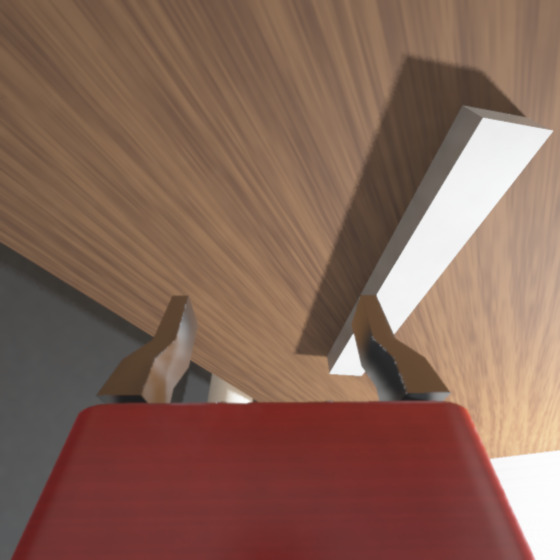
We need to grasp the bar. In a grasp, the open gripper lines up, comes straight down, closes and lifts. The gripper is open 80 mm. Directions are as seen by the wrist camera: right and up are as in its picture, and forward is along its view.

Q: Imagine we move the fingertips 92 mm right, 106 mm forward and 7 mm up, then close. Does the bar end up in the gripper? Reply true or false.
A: true
